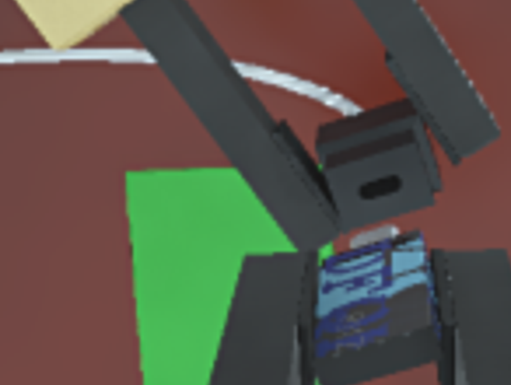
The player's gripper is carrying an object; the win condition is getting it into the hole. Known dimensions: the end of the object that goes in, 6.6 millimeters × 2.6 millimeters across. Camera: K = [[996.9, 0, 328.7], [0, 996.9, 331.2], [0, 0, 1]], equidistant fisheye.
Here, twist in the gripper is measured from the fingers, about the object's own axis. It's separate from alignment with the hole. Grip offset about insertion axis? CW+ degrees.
-18°
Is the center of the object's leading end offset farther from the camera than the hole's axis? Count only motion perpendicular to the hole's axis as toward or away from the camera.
yes
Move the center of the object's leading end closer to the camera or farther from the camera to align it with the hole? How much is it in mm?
closer, 1.8 mm
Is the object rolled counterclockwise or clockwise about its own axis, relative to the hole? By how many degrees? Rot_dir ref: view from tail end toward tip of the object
0 degrees
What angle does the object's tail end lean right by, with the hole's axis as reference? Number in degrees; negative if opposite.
0
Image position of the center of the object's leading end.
(375, 237)
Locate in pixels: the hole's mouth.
(380, 187)
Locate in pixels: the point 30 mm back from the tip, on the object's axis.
(376, 340)
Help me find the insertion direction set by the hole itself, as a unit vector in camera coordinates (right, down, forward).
[0.04, -0.46, 0.89]
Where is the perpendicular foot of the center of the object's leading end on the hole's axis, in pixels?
(381, 225)
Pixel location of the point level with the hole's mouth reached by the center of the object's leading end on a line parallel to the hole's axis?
(374, 199)
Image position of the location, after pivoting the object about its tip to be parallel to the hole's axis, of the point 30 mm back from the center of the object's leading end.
(376, 339)
